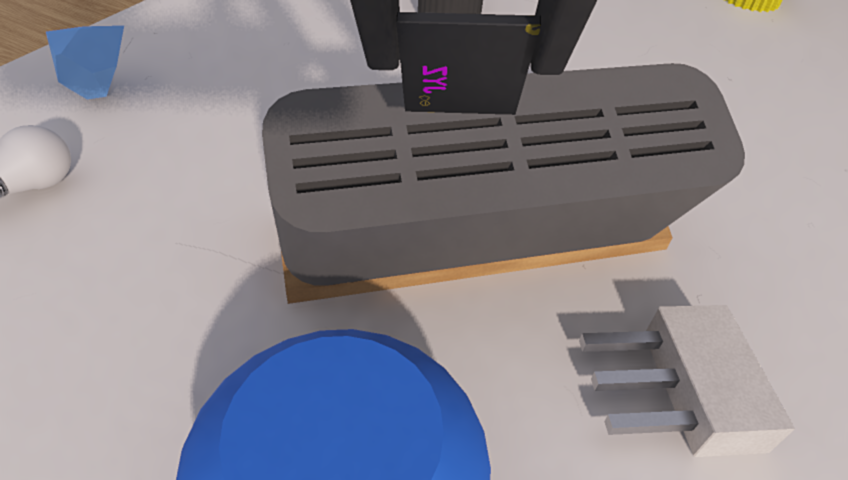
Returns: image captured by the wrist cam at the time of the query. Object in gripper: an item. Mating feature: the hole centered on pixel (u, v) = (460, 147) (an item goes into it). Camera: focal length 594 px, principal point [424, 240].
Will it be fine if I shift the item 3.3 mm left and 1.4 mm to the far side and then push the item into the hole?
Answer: Not yet. That move goes the wrong way. Tilt the item's tail end 7° right and 9° to the far side, pivoting on its leading end. Turn it 13° counterclockwise, as seen from its tail end. Shift the item 3.3 mm right and 1.4 mm to the far side. Then push it straight in.

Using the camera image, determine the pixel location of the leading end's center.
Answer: [460, 109]

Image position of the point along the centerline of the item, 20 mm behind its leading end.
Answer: [464, 58]

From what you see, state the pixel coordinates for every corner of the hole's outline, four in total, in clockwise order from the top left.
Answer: [410, 147], [506, 138], [508, 147], [412, 157]

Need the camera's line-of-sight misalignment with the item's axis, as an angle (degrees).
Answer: 28

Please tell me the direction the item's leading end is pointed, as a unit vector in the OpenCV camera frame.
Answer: [0.02, 0.26, 0.97]

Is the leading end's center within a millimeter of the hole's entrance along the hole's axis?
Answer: No

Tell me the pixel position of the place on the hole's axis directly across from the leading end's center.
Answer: [476, 109]

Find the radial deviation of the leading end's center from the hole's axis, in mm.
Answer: 3.6
